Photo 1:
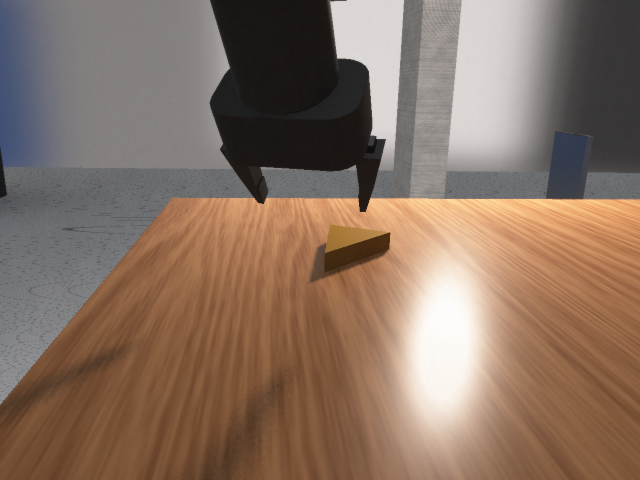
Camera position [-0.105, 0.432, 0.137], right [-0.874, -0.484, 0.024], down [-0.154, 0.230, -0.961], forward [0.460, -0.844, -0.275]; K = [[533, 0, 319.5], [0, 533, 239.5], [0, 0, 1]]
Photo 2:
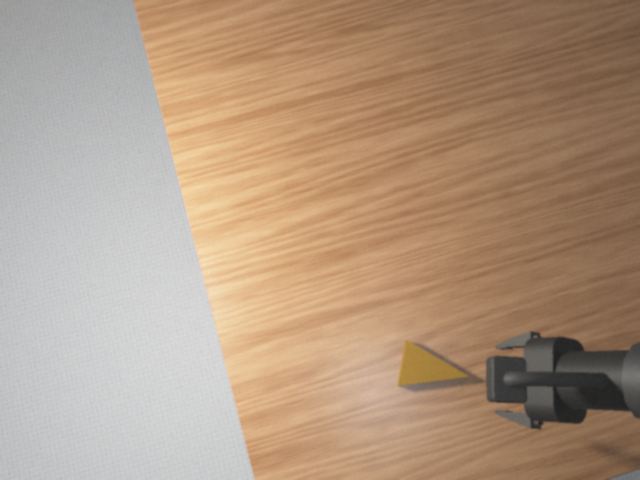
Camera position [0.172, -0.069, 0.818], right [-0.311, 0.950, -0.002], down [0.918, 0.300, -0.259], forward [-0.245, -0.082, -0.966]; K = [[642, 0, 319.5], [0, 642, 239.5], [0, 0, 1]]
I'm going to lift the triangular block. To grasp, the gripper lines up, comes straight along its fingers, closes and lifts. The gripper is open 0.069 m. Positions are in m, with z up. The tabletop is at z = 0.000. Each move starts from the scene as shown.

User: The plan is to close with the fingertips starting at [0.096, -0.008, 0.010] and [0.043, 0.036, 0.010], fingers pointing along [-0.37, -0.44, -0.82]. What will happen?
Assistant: It slips out of the fingers as they lift.

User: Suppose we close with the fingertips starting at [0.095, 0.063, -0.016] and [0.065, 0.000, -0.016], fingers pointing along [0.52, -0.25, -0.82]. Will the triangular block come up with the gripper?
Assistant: No.

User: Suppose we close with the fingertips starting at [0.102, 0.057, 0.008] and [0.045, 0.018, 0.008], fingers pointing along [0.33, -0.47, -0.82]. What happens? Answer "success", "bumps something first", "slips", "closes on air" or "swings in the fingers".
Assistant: success

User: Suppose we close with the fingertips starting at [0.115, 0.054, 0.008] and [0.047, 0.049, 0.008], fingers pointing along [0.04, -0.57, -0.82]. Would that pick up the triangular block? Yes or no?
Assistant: Yes

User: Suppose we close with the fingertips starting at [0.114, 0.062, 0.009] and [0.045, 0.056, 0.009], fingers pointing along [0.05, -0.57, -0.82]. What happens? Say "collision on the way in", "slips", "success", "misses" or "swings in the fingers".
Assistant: success

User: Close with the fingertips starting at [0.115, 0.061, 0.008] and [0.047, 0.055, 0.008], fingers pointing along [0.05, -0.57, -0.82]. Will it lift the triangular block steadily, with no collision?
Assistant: Yes.

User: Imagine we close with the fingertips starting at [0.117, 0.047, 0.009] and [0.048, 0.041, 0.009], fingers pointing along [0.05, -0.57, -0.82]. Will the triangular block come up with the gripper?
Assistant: Yes.

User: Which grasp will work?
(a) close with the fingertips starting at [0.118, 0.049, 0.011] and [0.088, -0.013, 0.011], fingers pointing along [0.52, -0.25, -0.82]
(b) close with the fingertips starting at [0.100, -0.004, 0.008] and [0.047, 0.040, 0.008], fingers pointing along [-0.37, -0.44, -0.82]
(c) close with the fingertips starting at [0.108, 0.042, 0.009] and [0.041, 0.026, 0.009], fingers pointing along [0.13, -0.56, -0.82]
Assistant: (c)
